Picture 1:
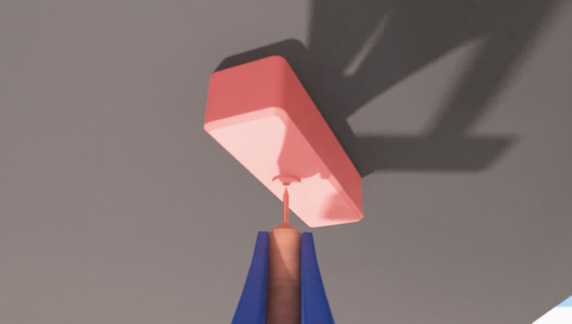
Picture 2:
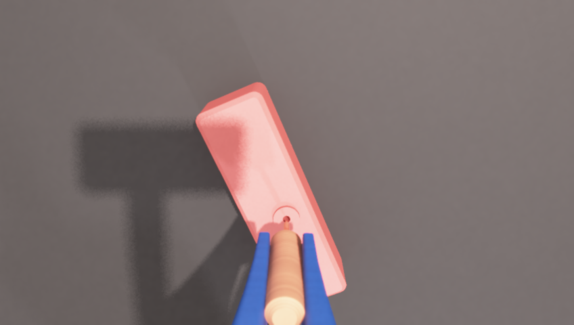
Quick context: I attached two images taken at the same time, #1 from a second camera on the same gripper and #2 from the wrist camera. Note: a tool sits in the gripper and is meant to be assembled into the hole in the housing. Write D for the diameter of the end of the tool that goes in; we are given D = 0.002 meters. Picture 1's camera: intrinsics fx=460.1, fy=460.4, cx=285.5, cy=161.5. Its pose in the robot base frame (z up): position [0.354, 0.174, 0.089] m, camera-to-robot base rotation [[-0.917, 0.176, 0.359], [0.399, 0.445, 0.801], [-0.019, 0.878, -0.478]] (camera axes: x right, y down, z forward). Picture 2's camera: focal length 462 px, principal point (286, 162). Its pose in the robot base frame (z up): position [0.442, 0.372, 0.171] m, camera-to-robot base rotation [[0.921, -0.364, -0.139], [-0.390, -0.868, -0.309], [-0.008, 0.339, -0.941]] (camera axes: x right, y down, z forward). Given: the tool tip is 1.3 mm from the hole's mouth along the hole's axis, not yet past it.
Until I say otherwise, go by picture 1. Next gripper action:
It's lined up and straight, so slide it straight in.
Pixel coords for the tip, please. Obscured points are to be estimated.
(286, 187)
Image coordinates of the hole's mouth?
(286, 184)
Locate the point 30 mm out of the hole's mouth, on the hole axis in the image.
(284, 272)
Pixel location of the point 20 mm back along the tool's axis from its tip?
(285, 244)
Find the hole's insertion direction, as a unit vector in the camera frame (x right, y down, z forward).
[0.02, -0.88, 0.48]
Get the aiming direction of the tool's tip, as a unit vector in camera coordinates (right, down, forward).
[0.02, -0.88, 0.48]
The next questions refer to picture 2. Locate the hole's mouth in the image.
(286, 219)
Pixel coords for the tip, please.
(286, 220)
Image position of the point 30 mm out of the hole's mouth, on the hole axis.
(285, 264)
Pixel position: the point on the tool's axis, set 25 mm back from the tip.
(285, 257)
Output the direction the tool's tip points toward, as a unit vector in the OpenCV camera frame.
[0.01, -0.34, 0.94]
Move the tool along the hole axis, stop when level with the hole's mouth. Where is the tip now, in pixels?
(286, 219)
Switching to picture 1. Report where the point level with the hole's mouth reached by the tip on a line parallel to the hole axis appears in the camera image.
(286, 184)
